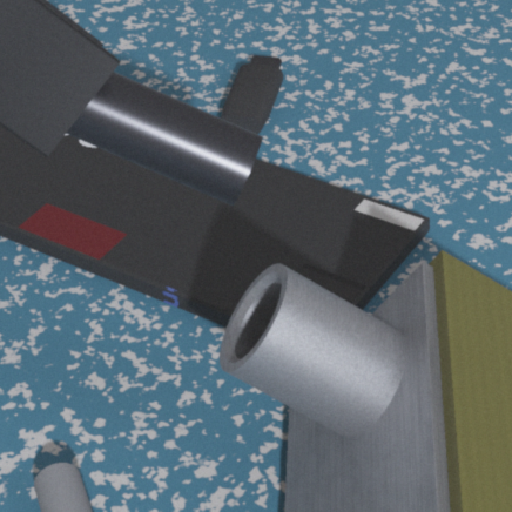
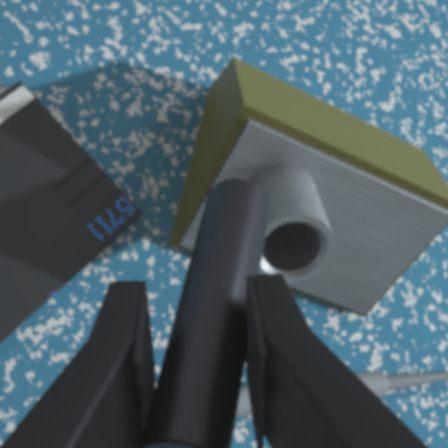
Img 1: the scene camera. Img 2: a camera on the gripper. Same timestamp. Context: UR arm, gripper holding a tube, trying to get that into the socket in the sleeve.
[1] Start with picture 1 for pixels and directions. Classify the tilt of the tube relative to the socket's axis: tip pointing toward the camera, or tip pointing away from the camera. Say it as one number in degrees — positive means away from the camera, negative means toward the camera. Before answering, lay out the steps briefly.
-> If it were straight, the tube would be seen about 73° from end-on
It's seen about 86° from end-on
Its back end leans 86 - 73 = 13° away from the camera, so its tip points toward the camera
Final answer: -13
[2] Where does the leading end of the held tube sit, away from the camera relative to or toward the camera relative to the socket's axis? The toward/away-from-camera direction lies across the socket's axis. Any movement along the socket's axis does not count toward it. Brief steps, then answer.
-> Picture 1: tip at x=247, y=171, socket at x=253, y=317
Picture 2: tip at x=238, y=204, socket at x=292, y=250
Let g be the gap along the axis, d the offset away from picture 1's camera, and s the offset downward in picture 1
s ≈ -22.1 mm
In picture 1 it looks 13.6 mm out along the axis: 0.94 g + 0.34 d + 0.01 s = 13.6
In picture 2 it looks -8.7 mm across the axis (right is positive): -0.99 d - 0.16 s = -8.7
Solving: g = 10.2 mm, d = 12.4 mm
Final answer: away
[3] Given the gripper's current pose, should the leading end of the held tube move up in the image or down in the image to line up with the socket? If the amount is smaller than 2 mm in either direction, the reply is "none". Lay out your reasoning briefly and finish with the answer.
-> Tip at x=247, y=171, socket at x=253, y=317
Gap along the axis ≈ 10.4 mm
Pushed straight in, it lands at x=293, y=198
Its miss has a component of 123.3 px up in the image
Scale that way ≈ 5.58 px/mm
Offset = 123.3 / 5.58 = 22.1 mm
Final answer: down
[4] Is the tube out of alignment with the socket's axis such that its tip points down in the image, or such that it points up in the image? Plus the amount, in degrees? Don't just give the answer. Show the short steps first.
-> Tip at x=247, y=171
30 mm back along its center line: x=96, y=105
If it were straight, that would be at x=108, y=89
The difference has a component of 18.5 px down in the image
At about 5.56 px/mm, that's 18.5 / 5.56 = 3.3 mm
Its back end leans asin(3.3 / 30) = 6° that way, so its tip points up in the image
Final answer: 6 degrees up
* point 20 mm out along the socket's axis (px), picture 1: x=157, y=263
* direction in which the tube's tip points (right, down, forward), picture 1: [0.92, 0.40, 0.03]
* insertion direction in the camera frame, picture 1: [0.83, 0.50, 0.25]
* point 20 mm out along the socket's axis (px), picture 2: x=305, y=302
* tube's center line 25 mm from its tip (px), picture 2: x=219, y=288
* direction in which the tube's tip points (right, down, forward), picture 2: [0.20, -0.74, 0.64]
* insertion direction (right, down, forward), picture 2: [-0.01, -0.65, 0.76]
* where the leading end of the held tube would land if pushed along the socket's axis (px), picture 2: x=234, y=180
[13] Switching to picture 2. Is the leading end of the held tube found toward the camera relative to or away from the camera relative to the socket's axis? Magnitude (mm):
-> 23.3 mm toward
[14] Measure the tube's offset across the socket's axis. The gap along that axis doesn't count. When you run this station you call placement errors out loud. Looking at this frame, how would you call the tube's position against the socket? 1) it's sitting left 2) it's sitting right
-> 1
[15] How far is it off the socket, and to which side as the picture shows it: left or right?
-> 9.9 mm to the left
